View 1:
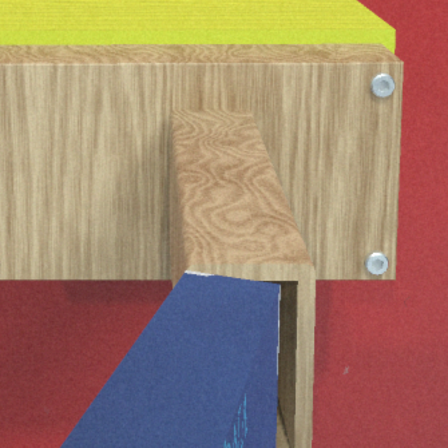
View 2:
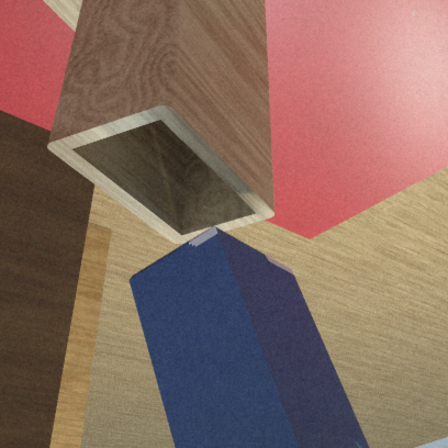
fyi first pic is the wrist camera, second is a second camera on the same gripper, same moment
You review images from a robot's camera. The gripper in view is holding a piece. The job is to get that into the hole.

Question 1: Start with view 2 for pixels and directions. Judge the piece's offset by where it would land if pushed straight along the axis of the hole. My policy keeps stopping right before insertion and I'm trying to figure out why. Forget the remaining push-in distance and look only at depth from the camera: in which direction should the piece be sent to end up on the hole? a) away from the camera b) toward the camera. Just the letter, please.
b
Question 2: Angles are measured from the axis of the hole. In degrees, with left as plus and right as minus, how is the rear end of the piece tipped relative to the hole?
-20°
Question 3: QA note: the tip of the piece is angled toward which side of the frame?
Left
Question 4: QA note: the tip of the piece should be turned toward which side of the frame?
Right
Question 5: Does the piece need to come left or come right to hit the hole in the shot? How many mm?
Left, 8.1 mm
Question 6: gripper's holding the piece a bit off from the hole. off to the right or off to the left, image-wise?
to the right
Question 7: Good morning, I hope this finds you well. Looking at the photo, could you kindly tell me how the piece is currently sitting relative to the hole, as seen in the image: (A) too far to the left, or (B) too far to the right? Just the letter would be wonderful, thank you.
B
